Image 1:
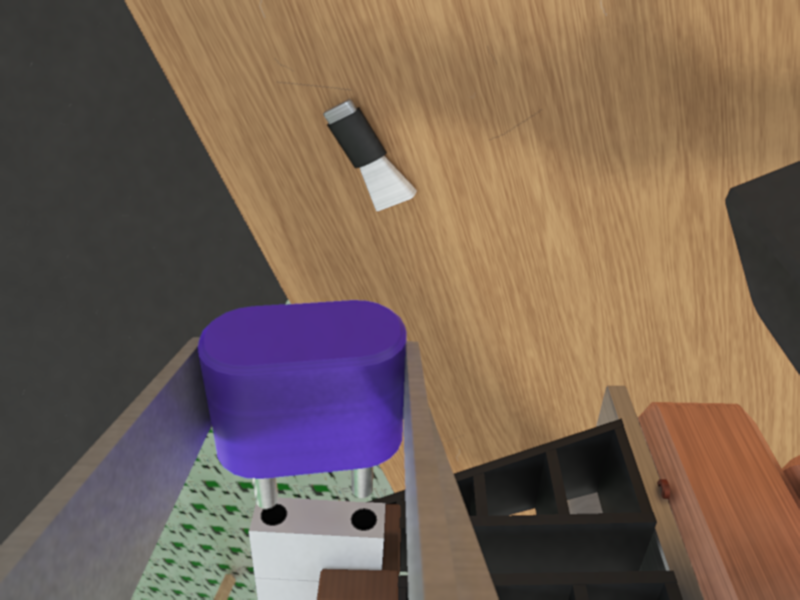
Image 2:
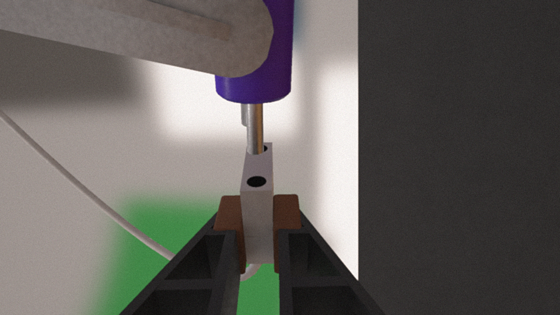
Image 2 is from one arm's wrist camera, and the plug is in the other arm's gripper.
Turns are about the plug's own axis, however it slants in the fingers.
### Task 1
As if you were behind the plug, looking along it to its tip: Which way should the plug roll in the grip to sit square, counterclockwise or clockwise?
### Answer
clockwise

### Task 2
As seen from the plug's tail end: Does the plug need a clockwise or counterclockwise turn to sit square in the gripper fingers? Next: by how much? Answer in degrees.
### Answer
clockwise, 8 degrees

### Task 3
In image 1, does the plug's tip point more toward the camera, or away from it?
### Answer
away

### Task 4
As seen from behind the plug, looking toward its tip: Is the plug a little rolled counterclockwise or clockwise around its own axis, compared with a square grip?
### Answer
counterclockwise

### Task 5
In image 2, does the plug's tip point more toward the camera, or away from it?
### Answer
away
